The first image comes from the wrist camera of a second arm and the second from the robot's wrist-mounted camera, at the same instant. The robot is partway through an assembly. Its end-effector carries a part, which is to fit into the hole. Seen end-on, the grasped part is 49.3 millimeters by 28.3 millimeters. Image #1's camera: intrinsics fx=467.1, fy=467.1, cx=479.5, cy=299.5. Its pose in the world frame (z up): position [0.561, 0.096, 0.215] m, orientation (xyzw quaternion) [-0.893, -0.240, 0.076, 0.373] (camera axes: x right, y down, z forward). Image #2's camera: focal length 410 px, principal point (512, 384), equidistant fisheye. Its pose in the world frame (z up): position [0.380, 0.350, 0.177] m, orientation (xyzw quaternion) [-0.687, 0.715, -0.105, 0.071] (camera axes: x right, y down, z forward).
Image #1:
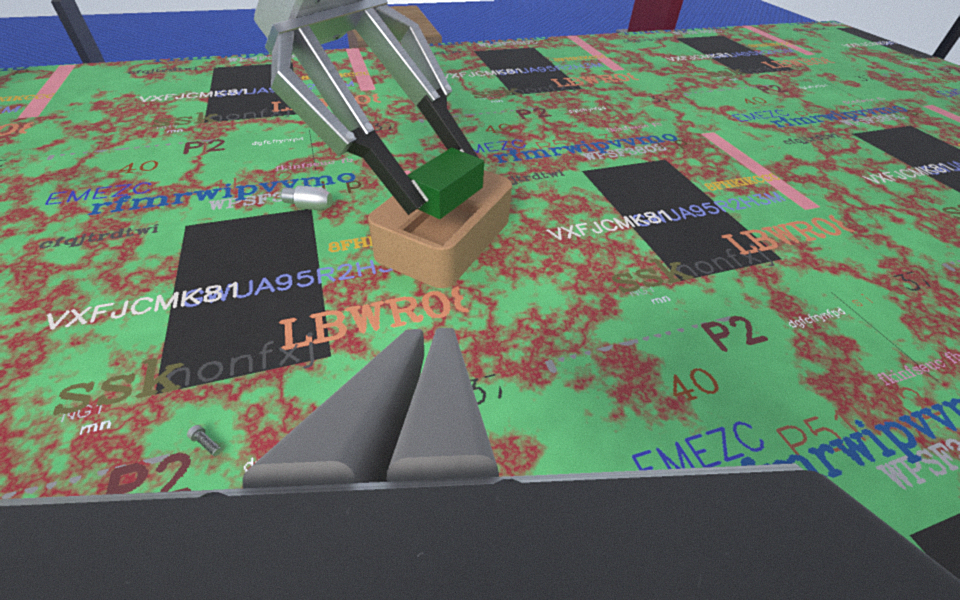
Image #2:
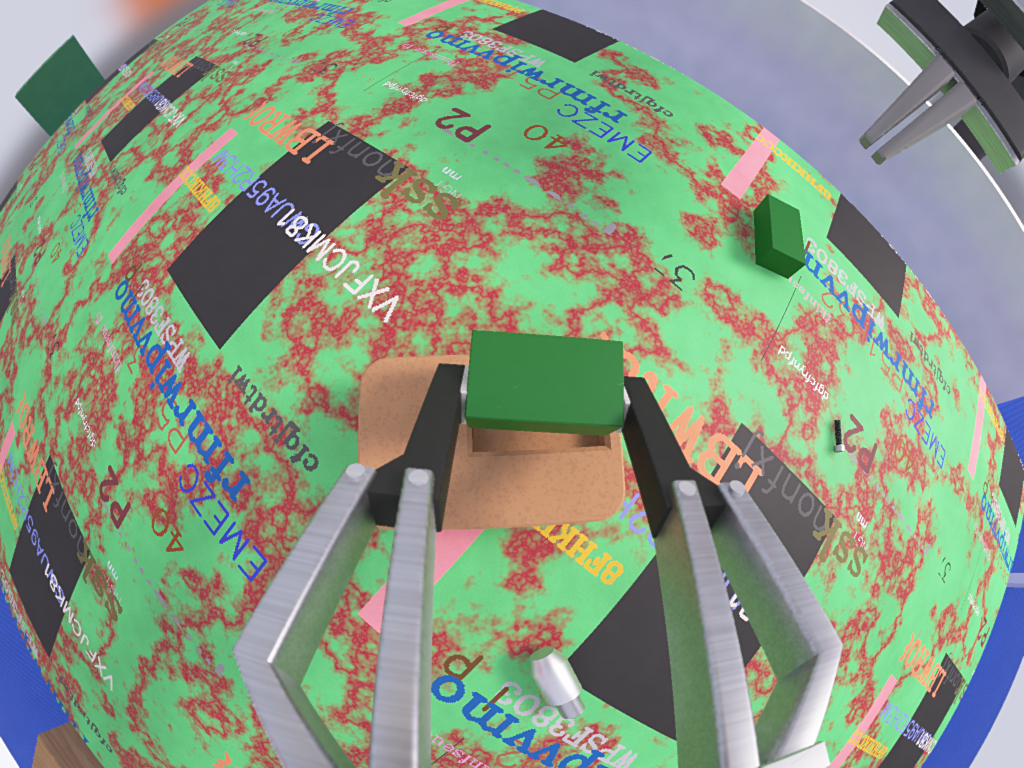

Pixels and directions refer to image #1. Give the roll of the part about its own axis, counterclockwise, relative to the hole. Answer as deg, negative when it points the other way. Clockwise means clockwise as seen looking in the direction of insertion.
-6

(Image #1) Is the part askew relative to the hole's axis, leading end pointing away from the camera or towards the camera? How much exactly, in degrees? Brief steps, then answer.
Leading end at (446, 196)
20 mm back along its center line: (445, 170)
If it were straight, that would be at (445, 170)
The difference has a component of 0.0 px away from the camera
At about 0.78 px/mm, that's 0.0 / 0.78 = 0.0 mm
Its top leans asin(0.0 / 20) = 0° that way
Final answer: 0°
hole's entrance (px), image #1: (442, 216)
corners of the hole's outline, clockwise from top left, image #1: (402, 227), (443, 192), (480, 205), (441, 243)
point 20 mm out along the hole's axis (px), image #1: (442, 192)
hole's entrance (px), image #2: (538, 408)
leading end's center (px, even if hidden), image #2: (540, 393)
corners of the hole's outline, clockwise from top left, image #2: (470, 371), (599, 367), (606, 445), (472, 451)
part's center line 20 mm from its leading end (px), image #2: (547, 379)
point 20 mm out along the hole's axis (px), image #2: (544, 397)
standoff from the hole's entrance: 16.9 mm
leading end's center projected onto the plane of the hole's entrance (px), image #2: (535, 402)
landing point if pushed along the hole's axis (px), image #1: (446, 216)
